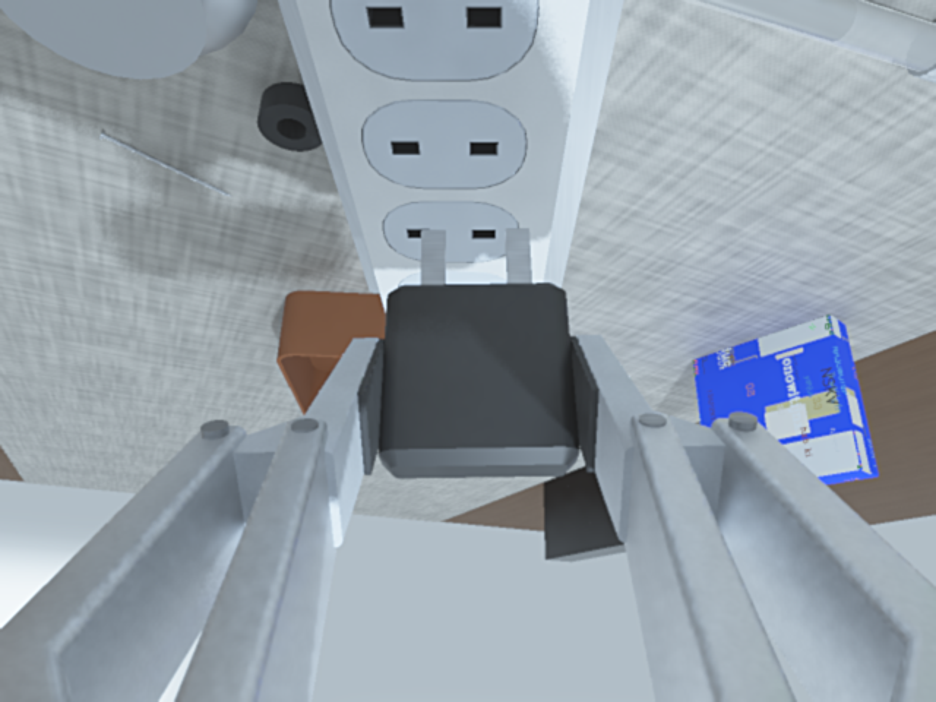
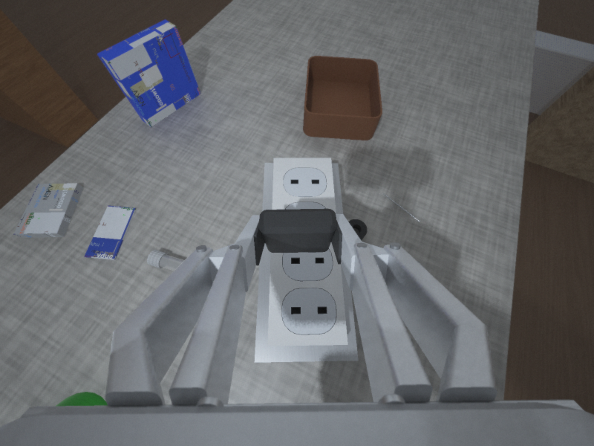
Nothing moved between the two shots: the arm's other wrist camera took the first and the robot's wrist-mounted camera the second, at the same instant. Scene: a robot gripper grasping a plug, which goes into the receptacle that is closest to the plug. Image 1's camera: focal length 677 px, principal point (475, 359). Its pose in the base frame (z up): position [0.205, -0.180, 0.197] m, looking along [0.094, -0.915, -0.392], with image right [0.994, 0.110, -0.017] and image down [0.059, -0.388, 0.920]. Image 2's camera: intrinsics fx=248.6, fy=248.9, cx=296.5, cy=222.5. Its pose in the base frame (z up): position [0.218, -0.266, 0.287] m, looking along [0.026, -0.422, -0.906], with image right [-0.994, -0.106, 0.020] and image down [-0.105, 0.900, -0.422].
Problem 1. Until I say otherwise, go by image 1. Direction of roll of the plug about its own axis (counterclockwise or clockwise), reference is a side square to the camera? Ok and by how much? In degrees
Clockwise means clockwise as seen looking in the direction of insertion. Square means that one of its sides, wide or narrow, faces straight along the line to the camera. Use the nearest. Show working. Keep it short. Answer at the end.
Across its leading end, its midline runs from (422, 233) to (529, 231)
Square to the camera, that would run from (422, 233) to (529, 231)
So it's rolled about 0°
Answer: 0°
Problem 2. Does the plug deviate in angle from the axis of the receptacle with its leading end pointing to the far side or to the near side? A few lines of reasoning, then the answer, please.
If it were straight, the plug would be seen about 56° from end-on
It's seen about 53° from end-on
Its tail end leans 56 - 53 = 3° to the near side, so its leading end points to the far side
Answer: Far side
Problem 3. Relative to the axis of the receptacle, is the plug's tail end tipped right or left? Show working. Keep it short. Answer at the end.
Leading end at (475, 232)
50 mm back along its center line: (478, 407)
If it were straight, that would be at (472, 411)
The difference has a component of 5.8 px right
At about 4.26 px/mm, that's 5.8 / 4.26 = 1.4 mm
Its tail end leans asin(1.4 / 50) = 2° that way, so its leading end points left
Answer: Right
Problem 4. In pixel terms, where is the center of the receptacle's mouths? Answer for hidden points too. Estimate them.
(444, 148)
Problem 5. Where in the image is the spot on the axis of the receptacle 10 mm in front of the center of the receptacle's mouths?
(443, 177)
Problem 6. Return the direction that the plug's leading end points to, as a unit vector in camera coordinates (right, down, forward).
[-0.01, -0.90, 0.44]
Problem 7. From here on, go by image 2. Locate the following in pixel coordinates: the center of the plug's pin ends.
(298, 250)
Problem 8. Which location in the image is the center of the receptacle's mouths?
(307, 260)
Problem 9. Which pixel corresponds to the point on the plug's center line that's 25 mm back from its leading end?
(298, 241)
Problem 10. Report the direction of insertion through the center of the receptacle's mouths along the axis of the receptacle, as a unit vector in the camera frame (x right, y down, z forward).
[-0.02, 0.42, 0.91]
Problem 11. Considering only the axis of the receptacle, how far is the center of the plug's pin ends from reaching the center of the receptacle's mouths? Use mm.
27.5 mm
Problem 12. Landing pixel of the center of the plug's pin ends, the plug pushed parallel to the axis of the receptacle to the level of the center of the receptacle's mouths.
(297, 260)
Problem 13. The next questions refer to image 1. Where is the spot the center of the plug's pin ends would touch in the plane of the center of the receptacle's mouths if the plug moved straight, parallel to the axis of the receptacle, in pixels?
(477, 149)
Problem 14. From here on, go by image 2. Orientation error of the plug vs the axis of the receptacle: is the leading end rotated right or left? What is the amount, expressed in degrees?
1° right
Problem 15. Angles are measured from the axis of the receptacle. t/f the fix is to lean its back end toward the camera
false
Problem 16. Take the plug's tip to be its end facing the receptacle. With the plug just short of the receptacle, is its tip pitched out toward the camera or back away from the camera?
Back away from the camera
